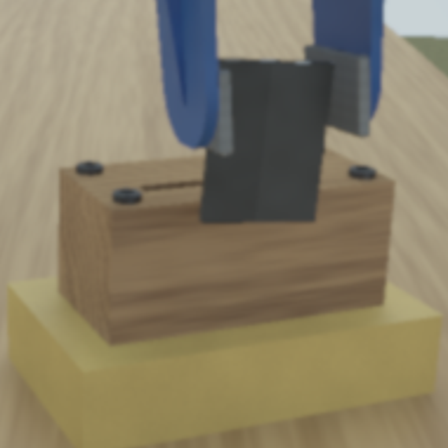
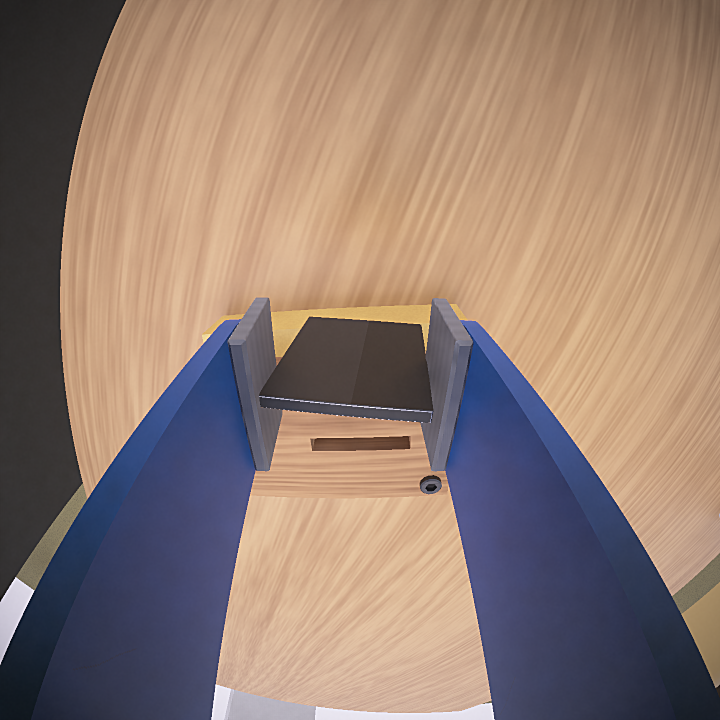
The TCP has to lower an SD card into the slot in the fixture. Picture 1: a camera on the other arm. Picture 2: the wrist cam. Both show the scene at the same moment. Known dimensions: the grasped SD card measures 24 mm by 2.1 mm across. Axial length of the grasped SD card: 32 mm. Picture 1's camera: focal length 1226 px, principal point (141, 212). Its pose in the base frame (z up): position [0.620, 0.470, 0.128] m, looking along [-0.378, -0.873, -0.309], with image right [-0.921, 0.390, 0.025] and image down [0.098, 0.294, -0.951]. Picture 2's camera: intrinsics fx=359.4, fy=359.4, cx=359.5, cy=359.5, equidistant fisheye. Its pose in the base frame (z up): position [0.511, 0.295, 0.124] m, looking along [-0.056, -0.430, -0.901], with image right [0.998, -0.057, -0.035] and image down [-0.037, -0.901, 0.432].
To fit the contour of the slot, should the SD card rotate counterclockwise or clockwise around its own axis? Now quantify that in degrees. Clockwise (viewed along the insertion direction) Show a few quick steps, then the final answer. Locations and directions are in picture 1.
Across its leading end, its midline runs from (200, 222) to (312, 221)
Matched to the slot, that would run from (202, 224) to (310, 219)
So it's rolled about 5° clockwise
Answer: Counterclockwise, 5°
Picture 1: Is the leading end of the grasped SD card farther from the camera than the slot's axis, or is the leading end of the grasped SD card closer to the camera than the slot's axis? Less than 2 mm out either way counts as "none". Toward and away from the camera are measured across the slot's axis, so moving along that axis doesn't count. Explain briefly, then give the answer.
Picture 1: leading end at (257, 221), slot at (196, 183)
Picture 2: leading end at (364, 324), slot at (360, 444)
Let g be the gap along the axis, d the offset away from picture 1's camera, and s the offset to the right in picture 1
s ≈ 13.1 mm
In picture 1 it looks -7.0 mm out along the axis: 0.96 g + 0.29 d - 0.01 s = -7.0
In picture 2 it looks -25.1 mm out along the axis: 0.63 g + 0.72 d - 0.29 s = -25.1
Solving: g = 2.4 mm, d = -31.7 mm
Answer: Closer
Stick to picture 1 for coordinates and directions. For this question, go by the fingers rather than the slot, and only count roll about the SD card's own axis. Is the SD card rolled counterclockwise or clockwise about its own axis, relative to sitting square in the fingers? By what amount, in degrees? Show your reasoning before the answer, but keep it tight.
Across its leading end, its midline runs from (200, 222) to (312, 221)
Square in the fingers, that would run from (200, 222) to (312, 220)
So it's rolled about 1° clockwise
Answer: Clockwise, 1°
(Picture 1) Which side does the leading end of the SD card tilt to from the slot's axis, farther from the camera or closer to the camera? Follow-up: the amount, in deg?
Closer, 3°
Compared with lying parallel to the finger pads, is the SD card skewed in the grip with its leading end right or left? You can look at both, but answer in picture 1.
Left
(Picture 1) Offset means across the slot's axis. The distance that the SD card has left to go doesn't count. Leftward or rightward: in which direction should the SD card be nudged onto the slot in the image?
Leftward
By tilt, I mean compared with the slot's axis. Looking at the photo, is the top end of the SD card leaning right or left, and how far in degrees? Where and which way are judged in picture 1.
Right, 3°
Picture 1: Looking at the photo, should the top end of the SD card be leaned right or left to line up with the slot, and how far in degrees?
Left, 3°
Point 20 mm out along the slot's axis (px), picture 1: (200, 95)
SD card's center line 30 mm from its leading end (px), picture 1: (274, 70)
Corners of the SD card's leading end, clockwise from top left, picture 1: (198, 221), (310, 219), (315, 222), (202, 224)
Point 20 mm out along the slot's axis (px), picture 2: (357, 500)
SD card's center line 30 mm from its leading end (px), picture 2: (345, 402)
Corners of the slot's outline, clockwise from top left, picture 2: (310, 438), (410, 435), (410, 449), (312, 451)
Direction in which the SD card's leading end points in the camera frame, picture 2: [0.10, -0.45, 0.89]
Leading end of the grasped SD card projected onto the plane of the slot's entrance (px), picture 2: (364, 321)
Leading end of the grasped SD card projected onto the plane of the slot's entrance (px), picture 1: (256, 232)
